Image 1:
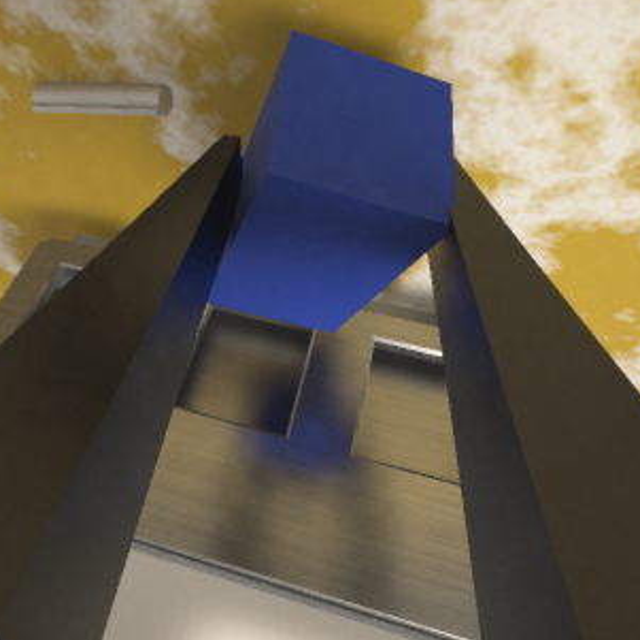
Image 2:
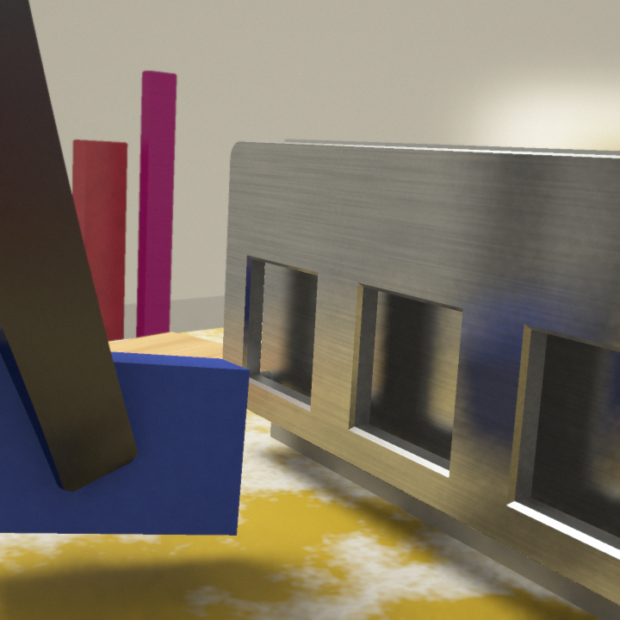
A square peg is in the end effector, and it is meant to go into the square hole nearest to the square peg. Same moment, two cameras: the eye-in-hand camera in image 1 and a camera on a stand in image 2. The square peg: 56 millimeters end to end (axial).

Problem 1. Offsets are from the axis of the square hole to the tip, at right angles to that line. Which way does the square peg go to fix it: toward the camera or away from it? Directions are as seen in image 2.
Toward the camera, 11.5 mm.

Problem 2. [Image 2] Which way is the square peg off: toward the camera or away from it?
Away from the camera, 11.5 mm.

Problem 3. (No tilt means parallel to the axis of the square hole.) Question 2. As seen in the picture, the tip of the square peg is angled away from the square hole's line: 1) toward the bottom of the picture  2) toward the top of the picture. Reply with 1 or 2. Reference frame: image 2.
1

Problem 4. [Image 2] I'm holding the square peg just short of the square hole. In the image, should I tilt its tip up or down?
Up

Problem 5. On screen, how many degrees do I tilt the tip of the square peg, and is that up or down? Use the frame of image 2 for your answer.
10°, up

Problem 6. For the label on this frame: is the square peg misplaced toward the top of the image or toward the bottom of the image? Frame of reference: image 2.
Bottom

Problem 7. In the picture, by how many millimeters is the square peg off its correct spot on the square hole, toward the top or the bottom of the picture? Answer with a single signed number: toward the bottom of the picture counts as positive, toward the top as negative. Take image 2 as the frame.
+9.3 mm

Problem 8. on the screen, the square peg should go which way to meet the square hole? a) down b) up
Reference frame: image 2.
b

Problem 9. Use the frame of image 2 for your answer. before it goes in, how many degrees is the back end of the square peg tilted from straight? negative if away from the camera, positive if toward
-17°
